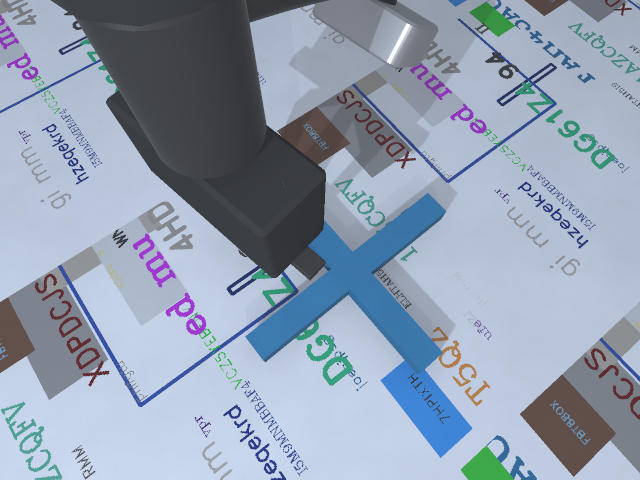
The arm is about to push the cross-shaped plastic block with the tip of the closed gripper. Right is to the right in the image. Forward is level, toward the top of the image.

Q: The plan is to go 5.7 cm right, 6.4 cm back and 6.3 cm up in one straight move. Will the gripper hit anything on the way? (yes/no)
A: no
